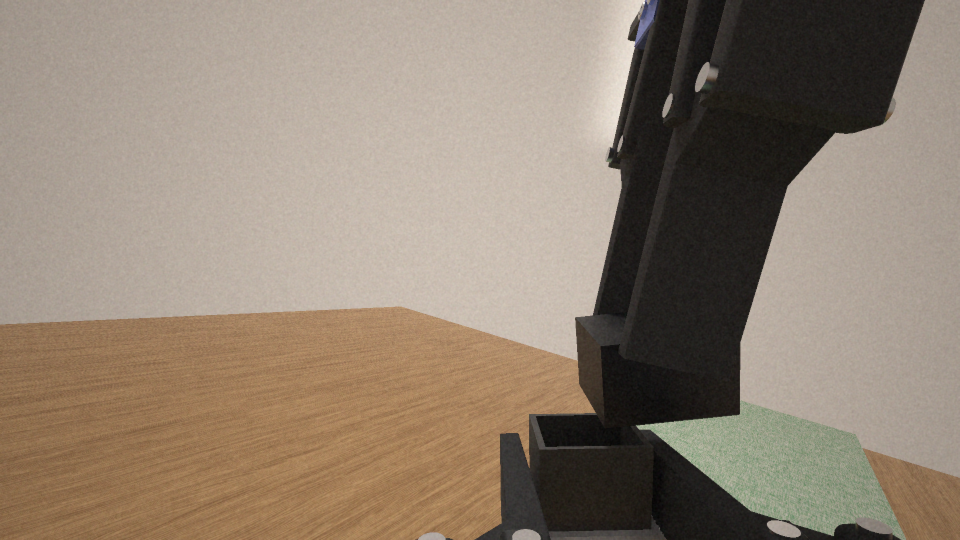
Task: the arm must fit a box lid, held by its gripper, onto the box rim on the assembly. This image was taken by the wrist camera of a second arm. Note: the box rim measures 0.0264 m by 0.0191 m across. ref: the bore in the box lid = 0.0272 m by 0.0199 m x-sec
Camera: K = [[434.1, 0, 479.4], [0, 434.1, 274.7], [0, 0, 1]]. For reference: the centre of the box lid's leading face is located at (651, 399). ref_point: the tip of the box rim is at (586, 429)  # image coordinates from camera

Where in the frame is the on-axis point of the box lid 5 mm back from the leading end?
(650, 380)
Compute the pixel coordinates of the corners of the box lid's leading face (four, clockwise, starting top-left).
(579, 385), (688, 374), (739, 415), (604, 429)
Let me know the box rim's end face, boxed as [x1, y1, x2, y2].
[529, 412, 653, 449]
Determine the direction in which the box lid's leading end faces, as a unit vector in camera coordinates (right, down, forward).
[0.10, 0.98, 0.17]
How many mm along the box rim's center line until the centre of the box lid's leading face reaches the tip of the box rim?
7.5 mm
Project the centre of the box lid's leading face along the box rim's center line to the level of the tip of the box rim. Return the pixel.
(650, 427)
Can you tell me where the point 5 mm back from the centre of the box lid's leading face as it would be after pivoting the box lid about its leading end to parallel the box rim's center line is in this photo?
(651, 379)
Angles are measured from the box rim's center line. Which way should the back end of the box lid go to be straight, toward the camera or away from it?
Away from the camera, by 5°.
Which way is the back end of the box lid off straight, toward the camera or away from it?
Toward the camera, by 5°.
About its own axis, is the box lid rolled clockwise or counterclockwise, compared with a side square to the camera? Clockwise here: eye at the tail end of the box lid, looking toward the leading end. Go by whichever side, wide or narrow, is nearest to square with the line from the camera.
counterclockwise
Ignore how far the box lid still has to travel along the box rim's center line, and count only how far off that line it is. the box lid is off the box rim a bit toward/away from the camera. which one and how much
away, 5.5 mm
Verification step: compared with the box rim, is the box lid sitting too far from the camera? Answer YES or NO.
YES
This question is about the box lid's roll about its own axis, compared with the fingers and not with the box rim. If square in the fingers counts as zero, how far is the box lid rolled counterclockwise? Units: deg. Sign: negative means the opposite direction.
4
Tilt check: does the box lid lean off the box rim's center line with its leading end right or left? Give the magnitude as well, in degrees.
right, 3 degrees
